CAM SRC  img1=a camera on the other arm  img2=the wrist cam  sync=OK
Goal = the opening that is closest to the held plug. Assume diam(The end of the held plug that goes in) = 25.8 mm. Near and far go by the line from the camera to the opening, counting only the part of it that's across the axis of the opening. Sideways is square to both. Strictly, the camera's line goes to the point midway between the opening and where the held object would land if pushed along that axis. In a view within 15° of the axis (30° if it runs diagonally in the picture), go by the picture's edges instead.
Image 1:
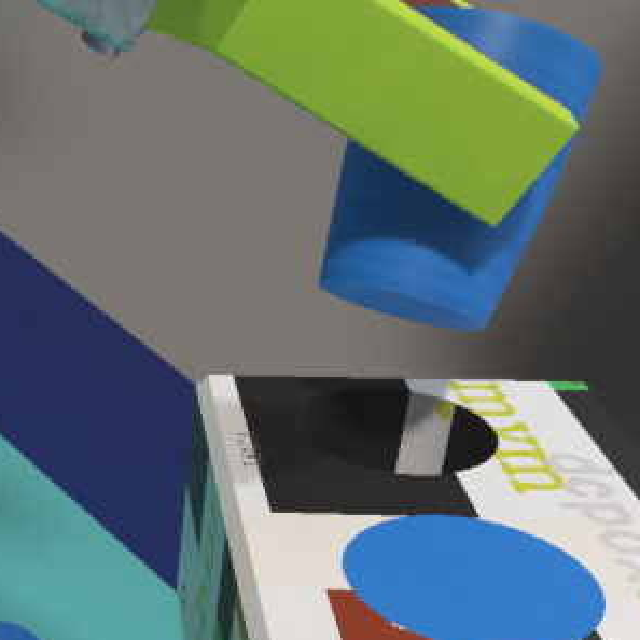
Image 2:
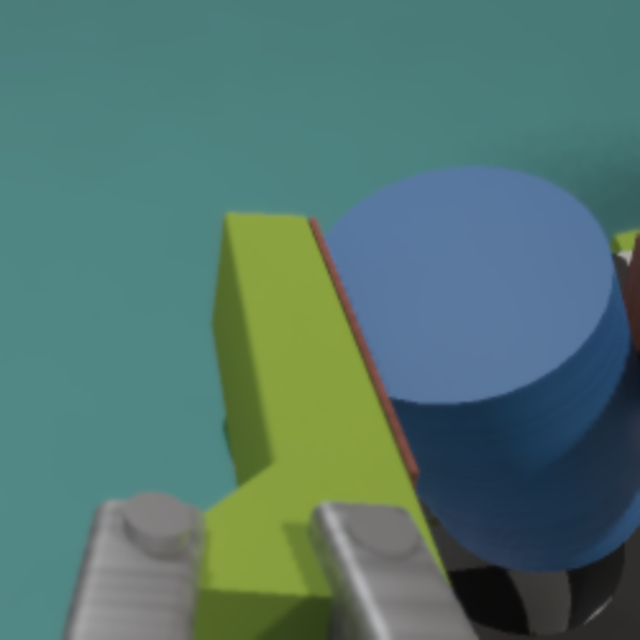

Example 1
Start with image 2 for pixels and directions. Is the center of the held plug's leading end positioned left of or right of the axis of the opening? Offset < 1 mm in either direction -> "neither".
left
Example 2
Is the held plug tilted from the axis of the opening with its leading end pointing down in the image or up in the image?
down
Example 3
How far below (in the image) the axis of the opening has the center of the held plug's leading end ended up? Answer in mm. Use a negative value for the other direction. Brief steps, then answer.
Leading end at (536,477), opening at (502,517)
Gap along the axis ≈ 16.6 mm
Pushed straight in, it lands at (489,534)
Its miss has a component of 17.6 px down in the image
Scale that way ≈ 9.06 px/mm
Offset = 17.6 / 9.06 = 1.9 mm
Answer: 1.9
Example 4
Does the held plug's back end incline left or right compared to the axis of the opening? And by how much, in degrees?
left, 26°
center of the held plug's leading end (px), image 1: (399,306)
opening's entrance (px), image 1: (395,428)
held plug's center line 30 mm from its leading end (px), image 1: (478,78)
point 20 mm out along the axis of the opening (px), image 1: (421,287)
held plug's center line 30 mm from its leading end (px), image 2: (460,301)
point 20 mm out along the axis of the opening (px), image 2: (560,446)
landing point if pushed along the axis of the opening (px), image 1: (379,421)
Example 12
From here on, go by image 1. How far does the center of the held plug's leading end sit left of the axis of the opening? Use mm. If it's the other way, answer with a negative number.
2.3
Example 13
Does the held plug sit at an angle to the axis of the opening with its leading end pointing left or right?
left
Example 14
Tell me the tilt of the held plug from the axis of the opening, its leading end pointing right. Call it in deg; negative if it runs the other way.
-9
